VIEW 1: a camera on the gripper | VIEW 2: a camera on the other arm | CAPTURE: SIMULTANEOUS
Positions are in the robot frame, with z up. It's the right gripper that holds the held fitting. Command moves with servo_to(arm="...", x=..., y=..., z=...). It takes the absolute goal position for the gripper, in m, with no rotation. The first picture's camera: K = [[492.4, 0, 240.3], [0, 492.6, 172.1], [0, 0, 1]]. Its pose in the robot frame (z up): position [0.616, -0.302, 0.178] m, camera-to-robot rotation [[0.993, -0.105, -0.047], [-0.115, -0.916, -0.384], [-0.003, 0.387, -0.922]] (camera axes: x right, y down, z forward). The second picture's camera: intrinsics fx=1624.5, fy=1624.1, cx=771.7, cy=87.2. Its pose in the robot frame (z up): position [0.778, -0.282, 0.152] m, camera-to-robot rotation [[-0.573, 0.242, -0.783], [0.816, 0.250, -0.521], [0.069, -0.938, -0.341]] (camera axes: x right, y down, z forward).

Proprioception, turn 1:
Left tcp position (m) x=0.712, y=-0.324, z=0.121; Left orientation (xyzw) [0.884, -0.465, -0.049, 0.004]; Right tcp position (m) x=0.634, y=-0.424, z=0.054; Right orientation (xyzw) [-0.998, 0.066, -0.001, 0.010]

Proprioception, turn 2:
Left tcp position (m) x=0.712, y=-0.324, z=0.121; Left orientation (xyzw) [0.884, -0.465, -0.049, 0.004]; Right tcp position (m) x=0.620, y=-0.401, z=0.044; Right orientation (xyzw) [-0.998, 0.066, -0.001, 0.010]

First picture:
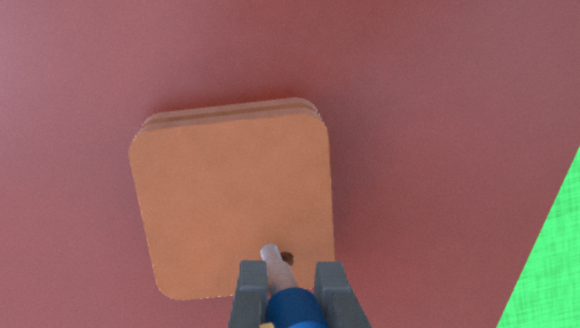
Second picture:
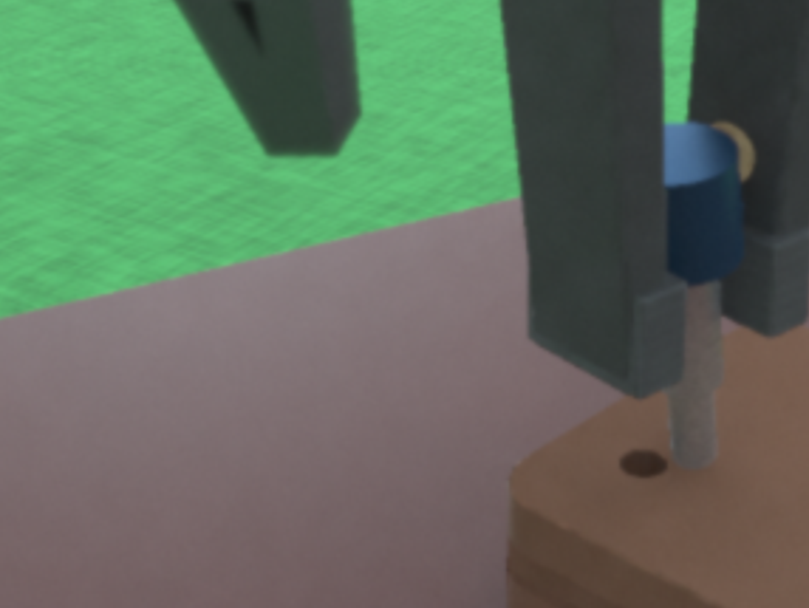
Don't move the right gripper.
servo_to(arm="right", x=0.620, y=-0.401, z=0.044)
